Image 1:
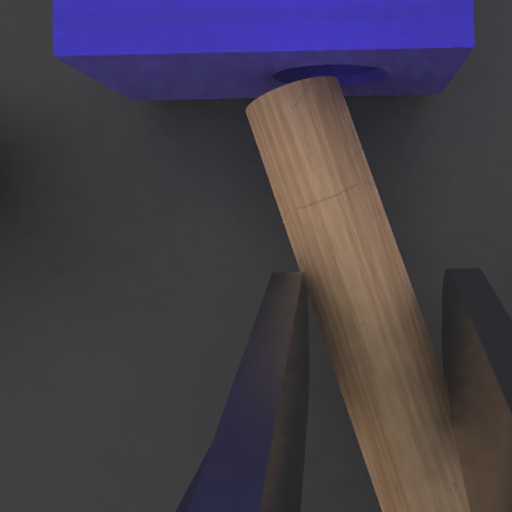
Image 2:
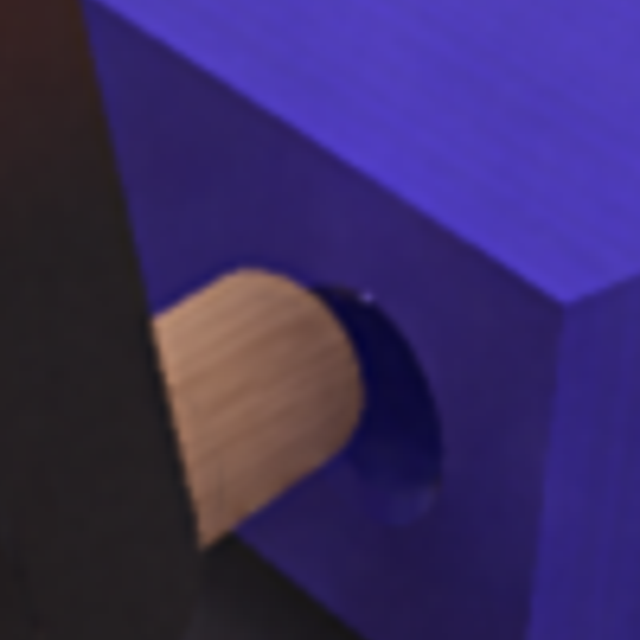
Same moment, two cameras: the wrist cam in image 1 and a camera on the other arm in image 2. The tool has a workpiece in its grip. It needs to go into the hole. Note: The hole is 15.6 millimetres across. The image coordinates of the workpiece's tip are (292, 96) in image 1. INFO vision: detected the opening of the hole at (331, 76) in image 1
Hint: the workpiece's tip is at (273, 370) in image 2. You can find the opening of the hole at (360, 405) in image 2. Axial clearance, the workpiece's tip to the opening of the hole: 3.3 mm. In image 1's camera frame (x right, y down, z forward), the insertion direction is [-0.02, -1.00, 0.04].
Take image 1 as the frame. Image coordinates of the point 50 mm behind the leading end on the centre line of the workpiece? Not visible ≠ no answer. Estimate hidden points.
(399, 403)

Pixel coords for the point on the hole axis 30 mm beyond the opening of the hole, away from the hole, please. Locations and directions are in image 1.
(335, 264)

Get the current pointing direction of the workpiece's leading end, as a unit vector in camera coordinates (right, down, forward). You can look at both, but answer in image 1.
[-0.33, -0.94, 0.13]

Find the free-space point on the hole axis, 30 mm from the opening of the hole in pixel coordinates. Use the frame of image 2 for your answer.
(20, 543)

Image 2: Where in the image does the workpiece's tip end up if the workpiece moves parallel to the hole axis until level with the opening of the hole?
(307, 356)

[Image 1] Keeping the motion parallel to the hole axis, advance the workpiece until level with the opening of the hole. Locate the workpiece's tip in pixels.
(291, 76)

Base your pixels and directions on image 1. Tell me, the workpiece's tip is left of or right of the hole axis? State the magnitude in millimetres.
Left, 6 mm

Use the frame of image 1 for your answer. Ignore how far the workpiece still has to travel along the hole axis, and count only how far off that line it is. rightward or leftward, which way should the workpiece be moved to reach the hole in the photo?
rightward

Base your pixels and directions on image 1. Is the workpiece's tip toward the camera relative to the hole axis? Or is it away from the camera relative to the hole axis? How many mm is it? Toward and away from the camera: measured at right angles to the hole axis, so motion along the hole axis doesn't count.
Toward, 1 mm

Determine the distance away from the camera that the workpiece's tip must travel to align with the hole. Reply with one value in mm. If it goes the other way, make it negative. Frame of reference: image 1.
1

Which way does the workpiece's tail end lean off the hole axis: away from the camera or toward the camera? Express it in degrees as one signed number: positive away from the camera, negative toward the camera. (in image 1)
-6

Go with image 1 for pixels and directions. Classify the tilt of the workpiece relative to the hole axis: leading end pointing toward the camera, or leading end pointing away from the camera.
Away

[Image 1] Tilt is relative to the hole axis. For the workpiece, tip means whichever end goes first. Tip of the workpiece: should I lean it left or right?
Right.

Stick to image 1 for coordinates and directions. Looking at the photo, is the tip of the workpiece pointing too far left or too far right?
It's pointing too far left.

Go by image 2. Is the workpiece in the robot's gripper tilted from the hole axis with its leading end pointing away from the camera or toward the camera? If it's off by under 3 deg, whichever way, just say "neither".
Away
